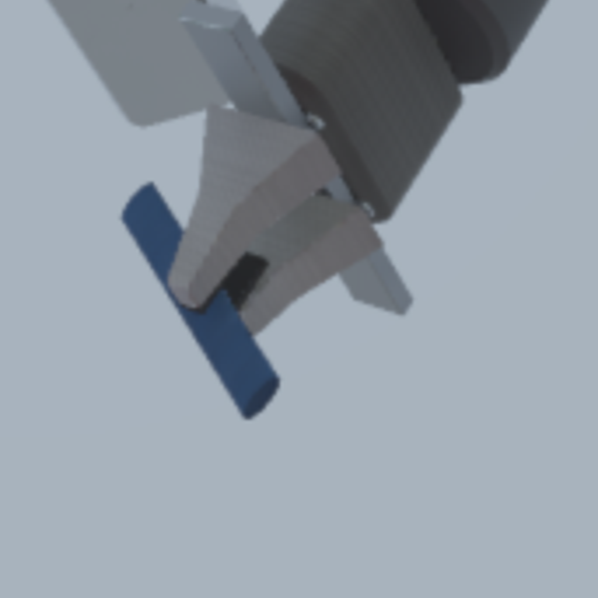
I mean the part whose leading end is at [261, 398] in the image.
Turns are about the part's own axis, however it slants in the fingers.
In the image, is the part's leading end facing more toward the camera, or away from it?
toward
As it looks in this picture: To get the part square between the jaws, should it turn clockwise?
yes
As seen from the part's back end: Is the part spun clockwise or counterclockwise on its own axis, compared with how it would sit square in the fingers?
clockwise
